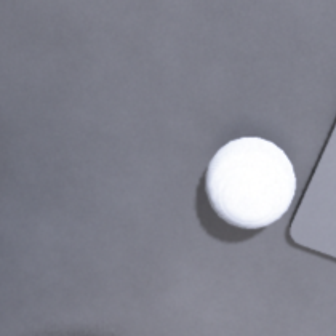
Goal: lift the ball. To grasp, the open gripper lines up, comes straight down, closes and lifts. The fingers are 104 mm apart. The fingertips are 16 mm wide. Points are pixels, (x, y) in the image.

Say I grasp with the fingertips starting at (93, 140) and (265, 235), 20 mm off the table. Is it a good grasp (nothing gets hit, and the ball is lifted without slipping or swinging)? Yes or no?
No
